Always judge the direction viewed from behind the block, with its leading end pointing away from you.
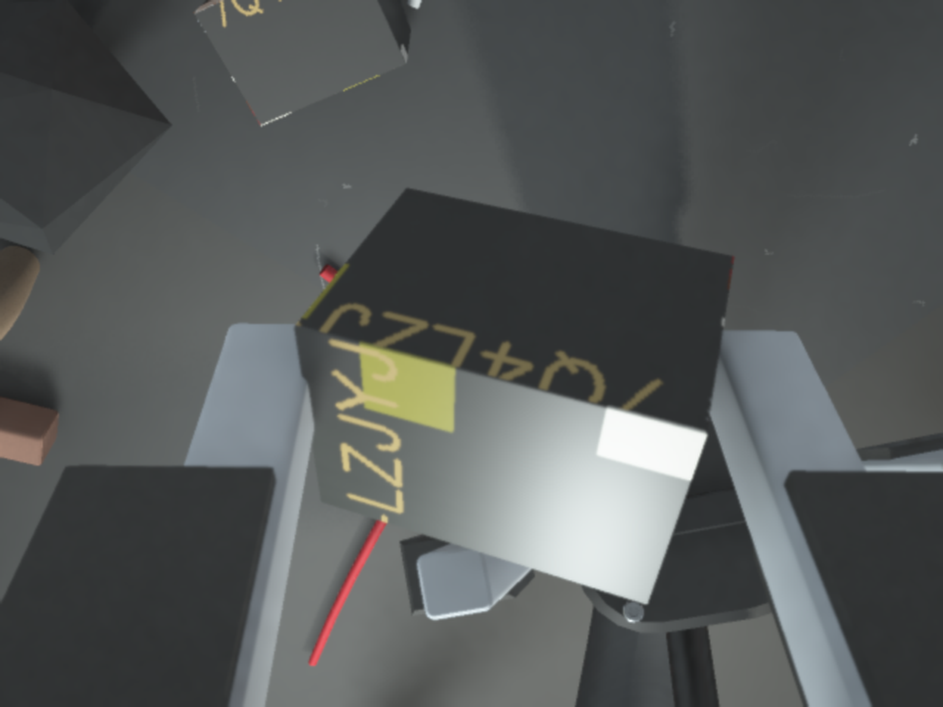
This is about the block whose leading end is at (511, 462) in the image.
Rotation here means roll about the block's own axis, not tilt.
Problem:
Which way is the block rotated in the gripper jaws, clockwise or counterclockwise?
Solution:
Clockwise
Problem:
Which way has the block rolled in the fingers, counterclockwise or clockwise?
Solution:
Clockwise
